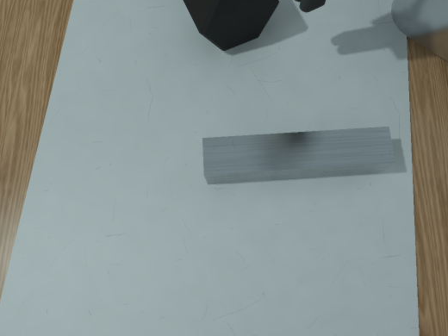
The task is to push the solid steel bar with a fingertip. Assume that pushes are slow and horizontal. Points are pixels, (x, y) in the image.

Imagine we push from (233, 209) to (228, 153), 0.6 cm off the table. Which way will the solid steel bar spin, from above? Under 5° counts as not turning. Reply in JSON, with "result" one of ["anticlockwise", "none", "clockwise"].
{"result": "clockwise"}
